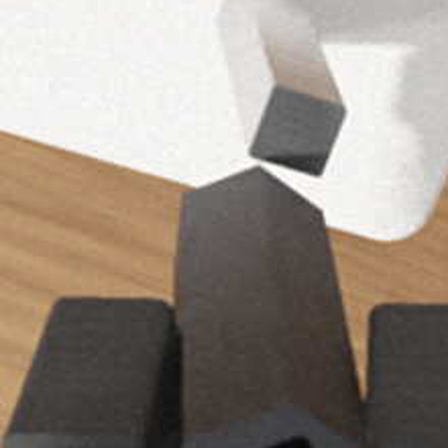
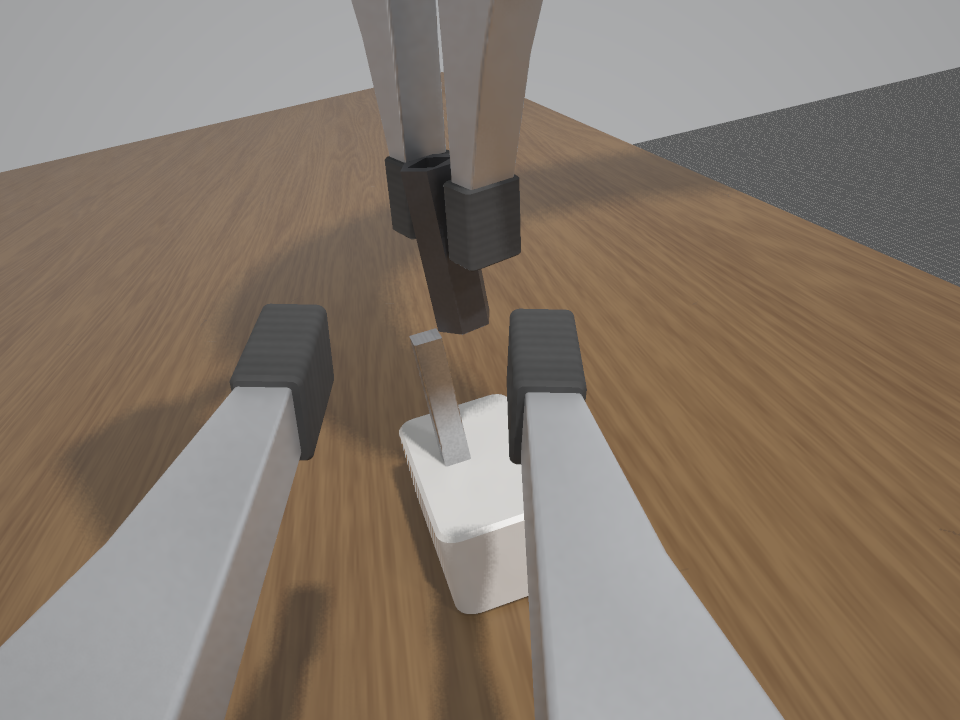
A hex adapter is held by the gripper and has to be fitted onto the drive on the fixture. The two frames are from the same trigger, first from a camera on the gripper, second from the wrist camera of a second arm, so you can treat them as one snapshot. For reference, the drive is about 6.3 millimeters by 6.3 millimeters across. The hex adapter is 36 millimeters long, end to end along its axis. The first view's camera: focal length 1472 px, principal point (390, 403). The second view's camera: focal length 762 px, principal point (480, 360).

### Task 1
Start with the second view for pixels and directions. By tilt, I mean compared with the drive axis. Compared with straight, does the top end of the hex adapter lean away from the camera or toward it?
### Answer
toward

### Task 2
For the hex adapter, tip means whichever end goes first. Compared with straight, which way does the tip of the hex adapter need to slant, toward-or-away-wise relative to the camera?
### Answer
Toward the camera

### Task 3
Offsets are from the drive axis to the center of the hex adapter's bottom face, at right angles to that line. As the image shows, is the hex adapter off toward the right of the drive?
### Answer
Yes

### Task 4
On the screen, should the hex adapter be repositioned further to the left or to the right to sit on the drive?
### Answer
It should be repositioned further to the left.

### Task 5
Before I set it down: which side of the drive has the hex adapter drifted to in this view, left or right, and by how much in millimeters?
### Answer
Right, 9.2 millimeters
